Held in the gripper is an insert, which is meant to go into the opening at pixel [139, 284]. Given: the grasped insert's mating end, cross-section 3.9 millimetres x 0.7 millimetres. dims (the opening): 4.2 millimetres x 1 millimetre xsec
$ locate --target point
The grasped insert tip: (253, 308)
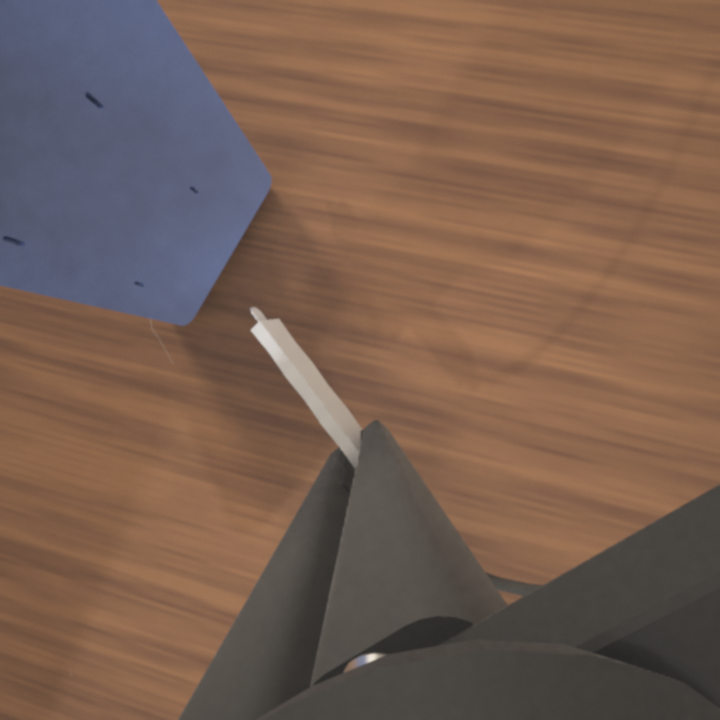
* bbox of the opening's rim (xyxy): [133, 281, 145, 287]
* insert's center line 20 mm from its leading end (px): (295, 364)
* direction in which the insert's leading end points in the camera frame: [-0.61, -0.78, 0.11]
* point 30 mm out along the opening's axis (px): (228, 339)
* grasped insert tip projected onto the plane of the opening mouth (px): (168, 256)
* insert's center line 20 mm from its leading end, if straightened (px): (313, 344)
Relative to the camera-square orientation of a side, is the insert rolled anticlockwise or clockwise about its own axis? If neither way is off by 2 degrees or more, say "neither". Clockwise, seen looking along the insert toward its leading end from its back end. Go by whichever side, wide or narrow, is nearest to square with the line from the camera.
anticlockwise
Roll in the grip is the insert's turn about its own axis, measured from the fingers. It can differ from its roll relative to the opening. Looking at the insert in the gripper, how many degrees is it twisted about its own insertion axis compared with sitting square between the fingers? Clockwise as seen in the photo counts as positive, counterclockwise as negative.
-9°
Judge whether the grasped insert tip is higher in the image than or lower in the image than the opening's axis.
higher
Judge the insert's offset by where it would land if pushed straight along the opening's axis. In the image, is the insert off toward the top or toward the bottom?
Top
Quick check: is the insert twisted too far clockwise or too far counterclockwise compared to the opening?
counterclockwise
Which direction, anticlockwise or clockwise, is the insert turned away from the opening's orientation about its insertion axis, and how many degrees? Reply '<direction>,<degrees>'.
anticlockwise,19
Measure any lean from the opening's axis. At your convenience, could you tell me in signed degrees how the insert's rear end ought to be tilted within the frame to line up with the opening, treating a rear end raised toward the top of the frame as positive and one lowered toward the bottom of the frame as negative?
+21°
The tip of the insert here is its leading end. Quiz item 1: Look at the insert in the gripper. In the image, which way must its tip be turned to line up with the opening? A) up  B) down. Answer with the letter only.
B
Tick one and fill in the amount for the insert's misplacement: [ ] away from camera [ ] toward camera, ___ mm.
Away from camera, 4 mm
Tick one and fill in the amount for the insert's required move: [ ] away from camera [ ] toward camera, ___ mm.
Toward camera, 4 mm
